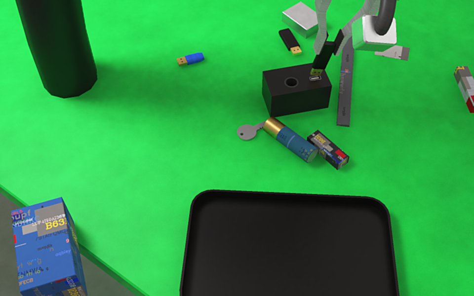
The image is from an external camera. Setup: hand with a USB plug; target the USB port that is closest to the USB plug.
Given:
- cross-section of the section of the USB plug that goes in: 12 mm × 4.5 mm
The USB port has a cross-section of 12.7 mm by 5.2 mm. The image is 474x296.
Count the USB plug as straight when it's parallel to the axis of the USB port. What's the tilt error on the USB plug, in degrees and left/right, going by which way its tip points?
13° left
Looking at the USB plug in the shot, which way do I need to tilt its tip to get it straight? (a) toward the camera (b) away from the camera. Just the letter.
b
